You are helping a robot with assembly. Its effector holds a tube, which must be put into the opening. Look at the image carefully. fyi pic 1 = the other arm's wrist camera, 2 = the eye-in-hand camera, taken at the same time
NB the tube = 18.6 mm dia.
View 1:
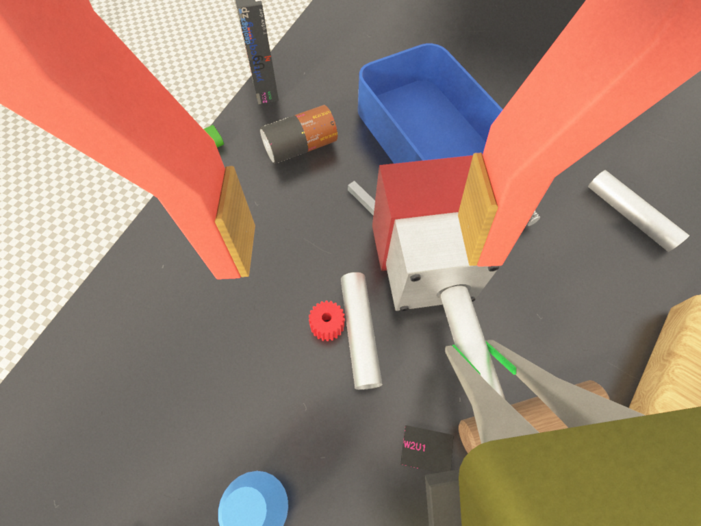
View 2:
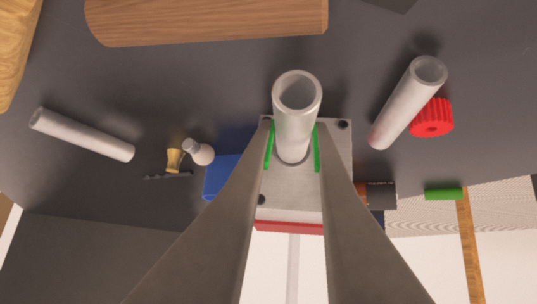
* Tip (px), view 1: (454, 293)
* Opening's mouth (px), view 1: (453, 291)
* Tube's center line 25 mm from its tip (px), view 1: (464, 326)
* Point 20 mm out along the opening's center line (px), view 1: (461, 319)
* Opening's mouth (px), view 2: (291, 148)
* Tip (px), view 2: (291, 148)
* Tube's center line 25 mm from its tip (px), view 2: (292, 137)
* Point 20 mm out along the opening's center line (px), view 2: (292, 135)
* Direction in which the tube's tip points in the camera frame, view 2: [0.03, 0.24, 0.97]
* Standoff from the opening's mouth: 1 mm
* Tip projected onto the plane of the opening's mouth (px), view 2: (291, 149)
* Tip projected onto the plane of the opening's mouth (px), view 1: (453, 291)
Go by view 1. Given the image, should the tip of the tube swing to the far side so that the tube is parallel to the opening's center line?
No
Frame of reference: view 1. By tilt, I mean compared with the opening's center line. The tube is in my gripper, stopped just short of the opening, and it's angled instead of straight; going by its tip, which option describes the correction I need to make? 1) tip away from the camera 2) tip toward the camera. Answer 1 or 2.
2
